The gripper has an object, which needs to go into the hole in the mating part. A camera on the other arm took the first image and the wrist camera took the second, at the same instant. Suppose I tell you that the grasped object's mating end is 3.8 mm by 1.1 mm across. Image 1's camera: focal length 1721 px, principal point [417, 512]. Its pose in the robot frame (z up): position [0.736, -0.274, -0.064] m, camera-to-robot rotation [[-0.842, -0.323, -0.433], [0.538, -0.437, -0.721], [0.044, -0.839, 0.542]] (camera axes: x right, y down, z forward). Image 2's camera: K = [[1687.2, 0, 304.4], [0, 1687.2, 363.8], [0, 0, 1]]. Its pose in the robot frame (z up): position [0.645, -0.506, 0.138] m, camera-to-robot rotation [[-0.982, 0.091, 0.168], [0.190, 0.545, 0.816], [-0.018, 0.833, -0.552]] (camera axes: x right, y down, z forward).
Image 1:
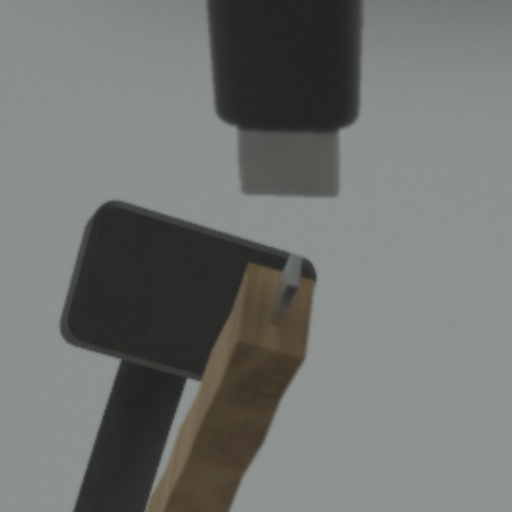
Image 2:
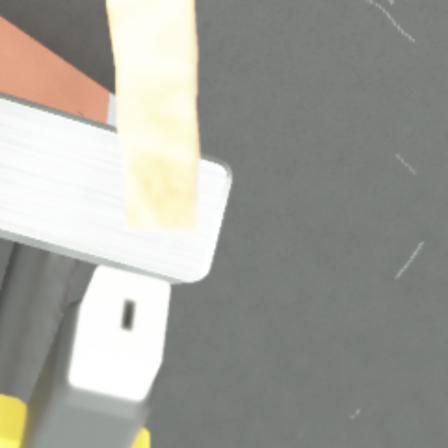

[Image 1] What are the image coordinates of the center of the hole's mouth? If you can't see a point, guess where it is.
[292, 147]

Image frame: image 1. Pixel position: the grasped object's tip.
[295, 269]

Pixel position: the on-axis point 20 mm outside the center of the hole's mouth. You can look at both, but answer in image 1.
[297, 305]

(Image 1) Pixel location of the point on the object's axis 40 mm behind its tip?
[191, 496]

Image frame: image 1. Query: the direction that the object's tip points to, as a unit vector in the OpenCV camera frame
[0.33, -0.50, -0.80]

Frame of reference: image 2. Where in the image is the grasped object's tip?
[165, 231]

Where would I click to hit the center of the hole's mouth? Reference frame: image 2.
[128, 314]

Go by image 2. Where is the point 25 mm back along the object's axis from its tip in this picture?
[156, 50]

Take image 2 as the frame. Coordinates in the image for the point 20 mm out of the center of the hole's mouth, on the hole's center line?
[180, 201]

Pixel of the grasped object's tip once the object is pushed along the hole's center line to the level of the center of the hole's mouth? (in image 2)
[127, 314]

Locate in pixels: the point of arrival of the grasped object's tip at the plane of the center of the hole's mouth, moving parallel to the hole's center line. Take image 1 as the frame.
[291, 147]

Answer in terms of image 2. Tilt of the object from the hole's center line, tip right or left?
Right

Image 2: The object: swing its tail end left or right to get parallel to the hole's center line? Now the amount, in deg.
Right, 17°
